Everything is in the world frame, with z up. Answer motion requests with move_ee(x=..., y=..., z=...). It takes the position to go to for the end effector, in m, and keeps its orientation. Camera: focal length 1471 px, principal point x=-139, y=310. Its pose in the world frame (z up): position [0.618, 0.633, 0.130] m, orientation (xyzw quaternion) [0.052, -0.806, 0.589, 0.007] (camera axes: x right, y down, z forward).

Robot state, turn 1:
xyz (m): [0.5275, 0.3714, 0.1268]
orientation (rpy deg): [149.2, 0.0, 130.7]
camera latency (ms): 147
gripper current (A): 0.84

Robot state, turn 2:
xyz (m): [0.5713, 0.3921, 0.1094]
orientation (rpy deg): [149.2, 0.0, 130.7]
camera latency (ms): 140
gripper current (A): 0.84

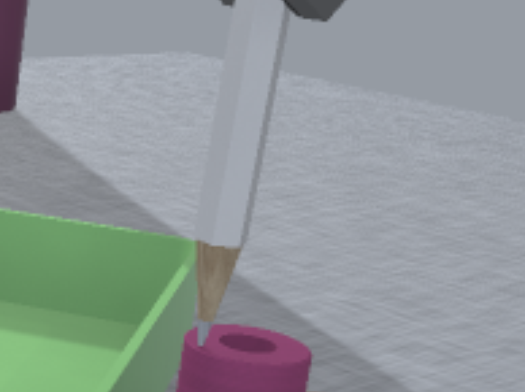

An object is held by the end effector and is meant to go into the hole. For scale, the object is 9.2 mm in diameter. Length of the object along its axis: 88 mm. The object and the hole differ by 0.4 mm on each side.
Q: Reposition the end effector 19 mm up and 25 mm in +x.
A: move_ee(x=0.5963, y=0.3921, z=0.1284)
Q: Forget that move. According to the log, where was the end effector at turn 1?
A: [0.5275, 0.3714, 0.1268]
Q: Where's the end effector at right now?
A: [0.5713, 0.3921, 0.1094]
